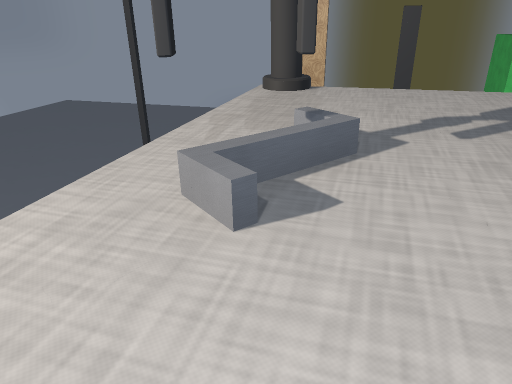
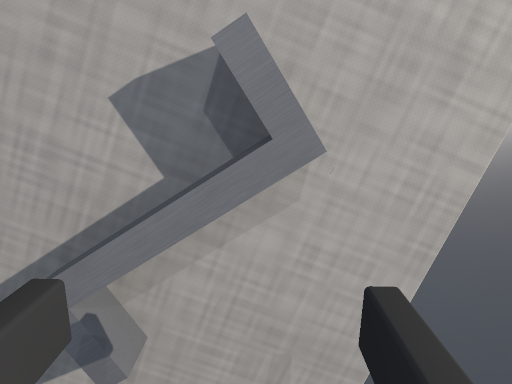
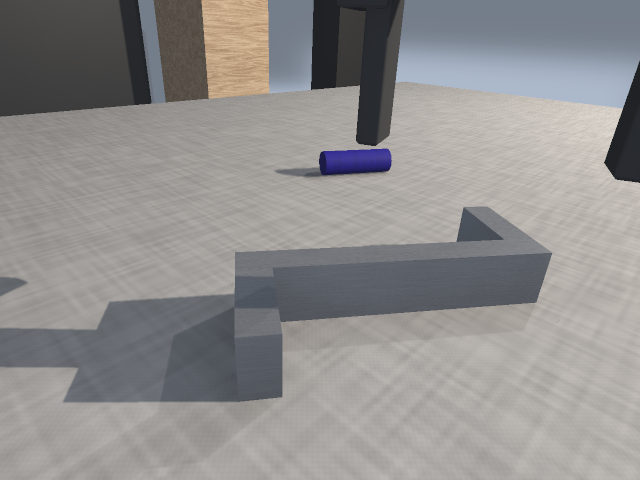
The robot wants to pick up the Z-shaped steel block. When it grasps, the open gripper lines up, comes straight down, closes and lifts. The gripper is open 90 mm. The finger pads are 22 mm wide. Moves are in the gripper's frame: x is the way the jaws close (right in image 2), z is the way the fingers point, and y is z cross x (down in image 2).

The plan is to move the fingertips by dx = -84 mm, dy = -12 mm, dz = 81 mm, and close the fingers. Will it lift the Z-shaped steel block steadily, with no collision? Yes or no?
No

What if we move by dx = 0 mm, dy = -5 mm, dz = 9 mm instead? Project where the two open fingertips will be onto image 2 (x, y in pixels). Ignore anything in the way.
(83, 280) and (353, 286)

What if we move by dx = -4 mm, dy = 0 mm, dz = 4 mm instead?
(65, 300) and (342, 306)
